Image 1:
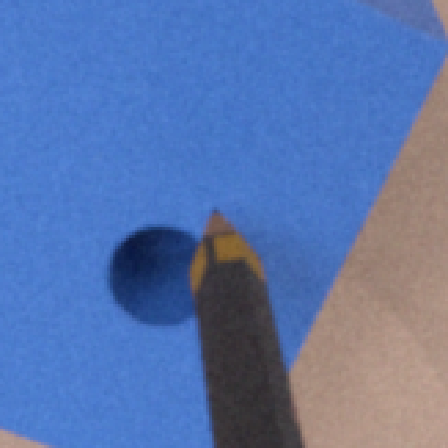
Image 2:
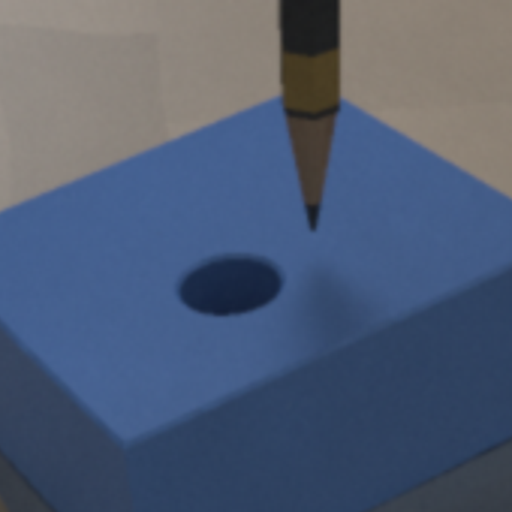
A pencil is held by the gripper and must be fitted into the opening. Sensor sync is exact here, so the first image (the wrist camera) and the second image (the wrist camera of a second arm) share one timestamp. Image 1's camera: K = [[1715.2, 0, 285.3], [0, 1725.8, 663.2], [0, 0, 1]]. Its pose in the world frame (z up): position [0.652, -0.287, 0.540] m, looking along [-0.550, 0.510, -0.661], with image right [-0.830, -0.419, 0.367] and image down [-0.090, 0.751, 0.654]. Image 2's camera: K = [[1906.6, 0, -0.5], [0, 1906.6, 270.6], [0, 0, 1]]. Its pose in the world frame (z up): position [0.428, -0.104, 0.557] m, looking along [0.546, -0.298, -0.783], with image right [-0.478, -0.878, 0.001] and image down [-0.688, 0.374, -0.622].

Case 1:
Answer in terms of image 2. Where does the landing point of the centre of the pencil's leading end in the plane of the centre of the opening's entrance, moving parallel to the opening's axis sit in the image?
[315, 255]
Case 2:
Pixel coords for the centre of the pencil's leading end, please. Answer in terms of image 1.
[215, 211]
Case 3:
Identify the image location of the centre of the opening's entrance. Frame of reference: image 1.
[161, 279]
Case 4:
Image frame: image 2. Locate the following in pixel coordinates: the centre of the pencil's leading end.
[313, 229]
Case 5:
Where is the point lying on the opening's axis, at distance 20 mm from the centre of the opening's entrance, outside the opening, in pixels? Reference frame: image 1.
[159, 347]
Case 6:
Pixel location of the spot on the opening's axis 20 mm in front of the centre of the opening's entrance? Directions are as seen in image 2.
[213, 153]
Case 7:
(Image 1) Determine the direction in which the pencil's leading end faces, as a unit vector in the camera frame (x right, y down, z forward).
[-0.09, -0.54, 0.84]
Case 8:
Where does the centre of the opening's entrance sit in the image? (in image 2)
[229, 283]
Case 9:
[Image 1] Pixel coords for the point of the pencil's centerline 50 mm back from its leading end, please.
[245, 374]
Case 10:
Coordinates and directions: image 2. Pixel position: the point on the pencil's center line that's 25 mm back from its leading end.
[309, 59]
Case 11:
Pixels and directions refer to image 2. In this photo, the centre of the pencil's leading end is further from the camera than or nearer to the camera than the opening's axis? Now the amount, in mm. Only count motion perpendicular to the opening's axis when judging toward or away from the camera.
Further, 4.5 mm
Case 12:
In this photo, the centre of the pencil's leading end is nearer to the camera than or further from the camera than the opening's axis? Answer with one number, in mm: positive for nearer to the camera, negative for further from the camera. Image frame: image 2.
-4.5
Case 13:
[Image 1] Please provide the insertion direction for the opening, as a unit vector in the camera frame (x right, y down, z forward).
[-0.05, -0.58, 0.81]
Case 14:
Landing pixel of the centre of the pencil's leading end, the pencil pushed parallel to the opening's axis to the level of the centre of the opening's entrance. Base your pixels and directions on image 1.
[214, 199]
